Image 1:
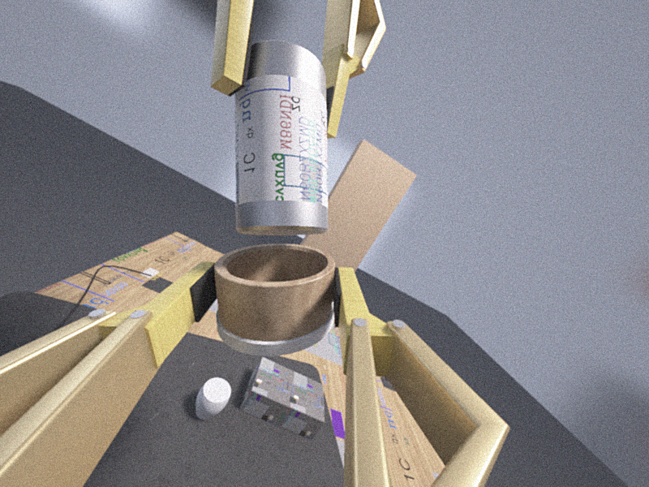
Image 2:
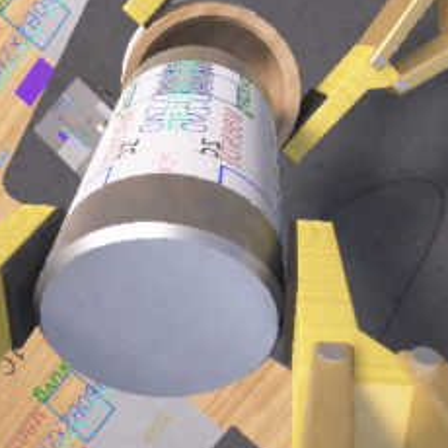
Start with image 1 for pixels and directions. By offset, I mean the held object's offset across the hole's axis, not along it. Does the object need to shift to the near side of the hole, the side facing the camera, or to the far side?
near
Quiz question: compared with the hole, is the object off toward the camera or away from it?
Away from it
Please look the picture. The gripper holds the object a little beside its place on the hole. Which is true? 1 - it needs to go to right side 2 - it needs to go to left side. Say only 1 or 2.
2
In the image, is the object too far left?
No
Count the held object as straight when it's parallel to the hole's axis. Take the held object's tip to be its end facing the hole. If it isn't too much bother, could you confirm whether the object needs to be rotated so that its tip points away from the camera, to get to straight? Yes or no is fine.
Yes
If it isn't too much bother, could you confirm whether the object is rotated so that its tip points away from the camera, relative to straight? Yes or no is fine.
No
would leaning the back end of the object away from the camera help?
no
